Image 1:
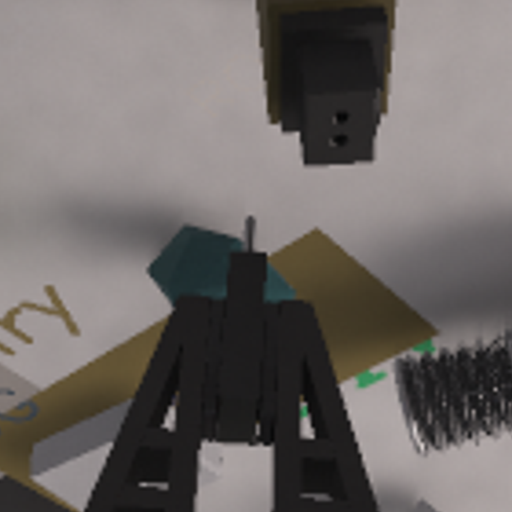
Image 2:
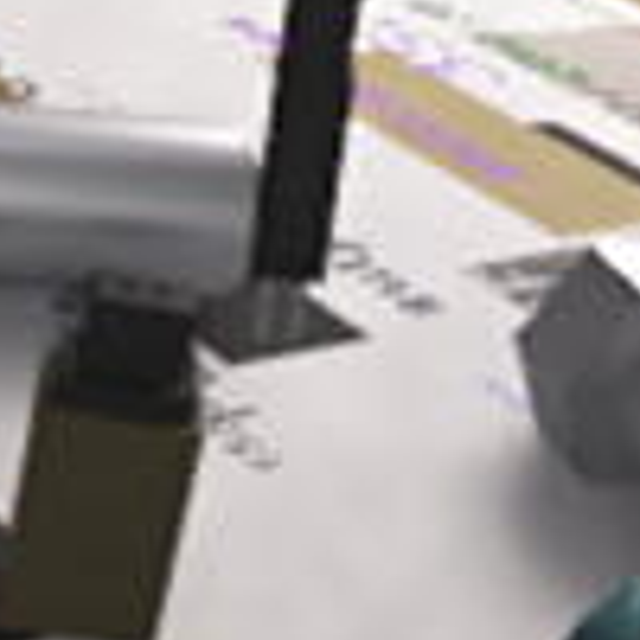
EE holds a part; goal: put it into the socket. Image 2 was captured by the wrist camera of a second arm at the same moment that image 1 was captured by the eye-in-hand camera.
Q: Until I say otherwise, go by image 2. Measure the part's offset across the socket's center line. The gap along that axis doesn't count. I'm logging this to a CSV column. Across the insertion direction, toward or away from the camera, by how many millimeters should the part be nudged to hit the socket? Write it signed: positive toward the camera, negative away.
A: -9.2
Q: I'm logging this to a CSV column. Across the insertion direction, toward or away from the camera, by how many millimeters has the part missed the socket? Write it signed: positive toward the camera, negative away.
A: 9.2
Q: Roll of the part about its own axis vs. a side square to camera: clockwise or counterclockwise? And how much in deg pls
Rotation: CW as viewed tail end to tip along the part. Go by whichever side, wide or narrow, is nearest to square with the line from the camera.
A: Hard to tell from this view: probably between 49° clockwise and 16° counterclockwise. I'd look again from closer, or from another side.
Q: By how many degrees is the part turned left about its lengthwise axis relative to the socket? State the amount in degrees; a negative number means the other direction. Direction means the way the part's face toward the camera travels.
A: 4
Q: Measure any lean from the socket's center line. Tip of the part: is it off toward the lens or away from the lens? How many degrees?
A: Away from the lens, 6°
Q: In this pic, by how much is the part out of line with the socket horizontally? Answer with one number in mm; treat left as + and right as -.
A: -15.0 mm
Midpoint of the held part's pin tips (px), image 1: x=249, y=231
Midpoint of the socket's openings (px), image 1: x=340, y=129
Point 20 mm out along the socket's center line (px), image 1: x=360, y=252
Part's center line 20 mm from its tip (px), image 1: x=242, y=343
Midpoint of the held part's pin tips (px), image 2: x=276, y=337
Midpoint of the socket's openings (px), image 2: x=145, y=289
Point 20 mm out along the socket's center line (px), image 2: x=181, y=124
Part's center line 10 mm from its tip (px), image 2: x=288, y=256
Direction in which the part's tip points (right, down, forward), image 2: [-0.09, 0.87, 0.48]
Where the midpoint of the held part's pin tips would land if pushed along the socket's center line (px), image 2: x=271, y=357
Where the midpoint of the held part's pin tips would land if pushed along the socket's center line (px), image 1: x=248, y=217
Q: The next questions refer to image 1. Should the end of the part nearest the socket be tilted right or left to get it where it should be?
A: left
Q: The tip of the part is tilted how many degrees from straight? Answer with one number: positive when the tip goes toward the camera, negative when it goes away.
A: -6°
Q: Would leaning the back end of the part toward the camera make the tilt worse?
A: Yes
